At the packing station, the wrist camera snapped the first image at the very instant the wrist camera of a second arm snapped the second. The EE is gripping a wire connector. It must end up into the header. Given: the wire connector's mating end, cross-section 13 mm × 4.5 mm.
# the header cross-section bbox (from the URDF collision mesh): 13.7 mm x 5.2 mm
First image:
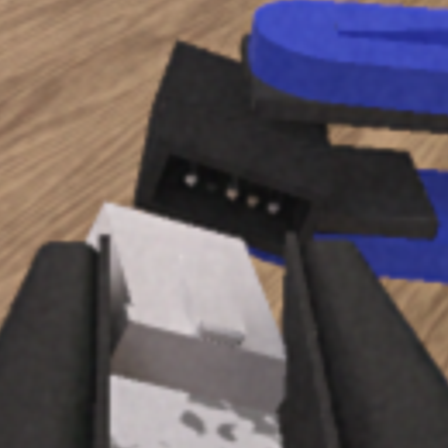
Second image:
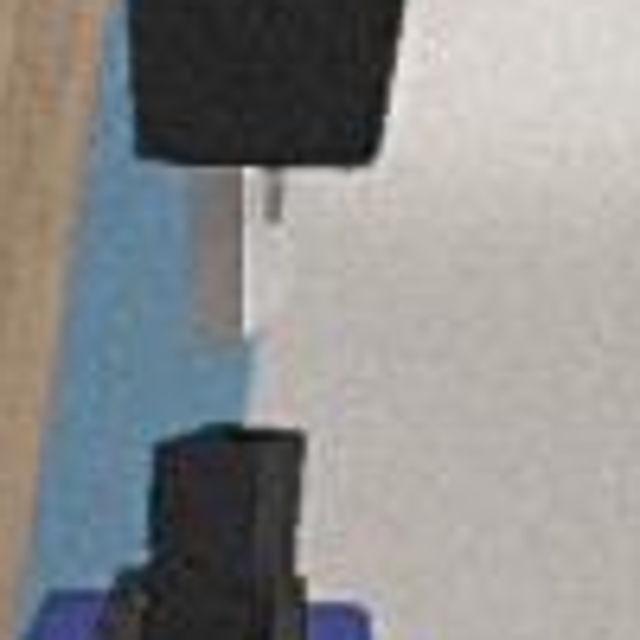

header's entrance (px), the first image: [231, 201]
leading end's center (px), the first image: [163, 241]
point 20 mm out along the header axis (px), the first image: [223, 320]
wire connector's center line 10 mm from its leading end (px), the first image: [185, 309]
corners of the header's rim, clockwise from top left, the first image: [169, 153], [313, 202], [292, 249], [150, 201]
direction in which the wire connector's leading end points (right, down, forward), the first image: [-0.20, -0.47, 0.86]
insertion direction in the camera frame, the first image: [0.05, -0.41, 0.91]
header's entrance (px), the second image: [234, 434]
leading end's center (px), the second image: [242, 317]
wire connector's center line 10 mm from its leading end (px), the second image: [244, 187]
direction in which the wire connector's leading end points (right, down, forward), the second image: [0.00, 0.90, 0.44]
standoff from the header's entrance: 8.5 mm
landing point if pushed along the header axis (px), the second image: [234, 426]
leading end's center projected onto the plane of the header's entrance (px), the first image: [170, 195]
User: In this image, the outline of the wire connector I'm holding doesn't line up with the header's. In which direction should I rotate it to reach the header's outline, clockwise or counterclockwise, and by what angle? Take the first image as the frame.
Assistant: Counterclockwise, 4.8°.
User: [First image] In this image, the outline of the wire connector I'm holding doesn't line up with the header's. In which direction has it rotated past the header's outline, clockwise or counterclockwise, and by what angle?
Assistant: Clockwise, 4.8°.
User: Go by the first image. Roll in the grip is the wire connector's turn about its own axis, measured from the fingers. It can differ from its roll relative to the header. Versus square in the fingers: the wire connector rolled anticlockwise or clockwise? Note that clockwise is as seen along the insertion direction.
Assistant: clockwise
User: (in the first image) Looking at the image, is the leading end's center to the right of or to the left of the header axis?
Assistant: left
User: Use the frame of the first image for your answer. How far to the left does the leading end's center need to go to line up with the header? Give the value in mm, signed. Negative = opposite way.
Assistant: -5.6
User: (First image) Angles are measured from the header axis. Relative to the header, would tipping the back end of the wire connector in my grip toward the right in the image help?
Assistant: No
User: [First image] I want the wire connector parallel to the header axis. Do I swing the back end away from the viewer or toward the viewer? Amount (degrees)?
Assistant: 3.4 degrees toward
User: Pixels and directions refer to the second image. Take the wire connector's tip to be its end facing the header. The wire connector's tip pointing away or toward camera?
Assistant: away
